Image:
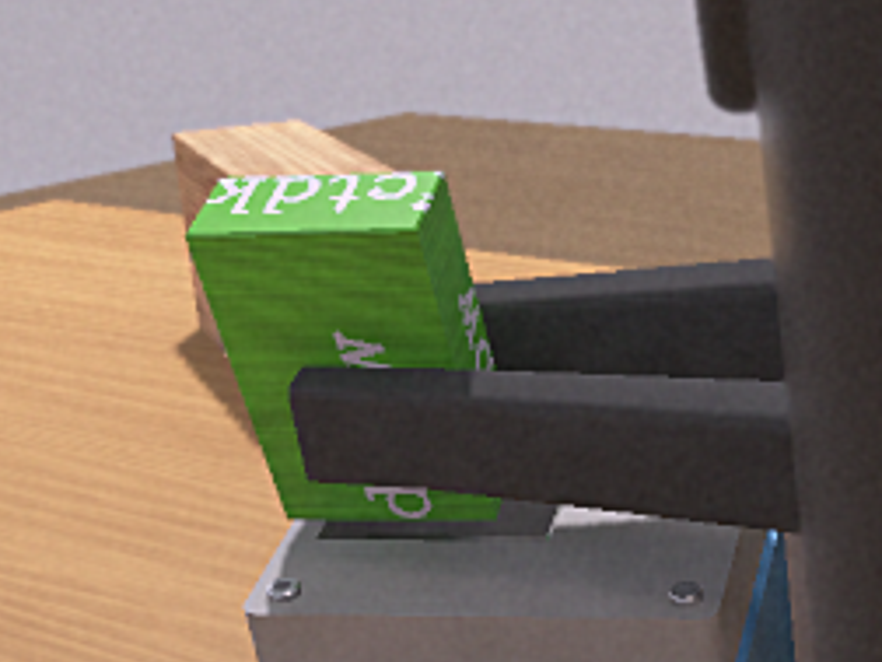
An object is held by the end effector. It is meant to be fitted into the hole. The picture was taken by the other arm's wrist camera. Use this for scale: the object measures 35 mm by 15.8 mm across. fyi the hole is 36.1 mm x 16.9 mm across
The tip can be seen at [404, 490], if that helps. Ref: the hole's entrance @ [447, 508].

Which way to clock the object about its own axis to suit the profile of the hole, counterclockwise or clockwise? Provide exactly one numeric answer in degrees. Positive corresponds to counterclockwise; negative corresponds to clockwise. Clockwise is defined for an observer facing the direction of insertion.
1
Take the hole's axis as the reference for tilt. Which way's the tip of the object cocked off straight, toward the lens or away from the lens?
Away
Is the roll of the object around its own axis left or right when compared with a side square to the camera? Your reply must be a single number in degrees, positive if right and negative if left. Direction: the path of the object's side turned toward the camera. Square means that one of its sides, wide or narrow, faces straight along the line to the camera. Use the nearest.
-26
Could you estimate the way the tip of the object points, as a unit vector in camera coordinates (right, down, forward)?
[0.09, 0.75, 0.65]
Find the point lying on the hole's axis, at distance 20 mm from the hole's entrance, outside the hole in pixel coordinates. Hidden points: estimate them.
[427, 402]
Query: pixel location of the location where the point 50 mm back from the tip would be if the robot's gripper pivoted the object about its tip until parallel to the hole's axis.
[347, 208]
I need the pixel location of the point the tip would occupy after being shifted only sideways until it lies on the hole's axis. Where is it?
[443, 488]
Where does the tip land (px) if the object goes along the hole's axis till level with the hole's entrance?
[408, 510]
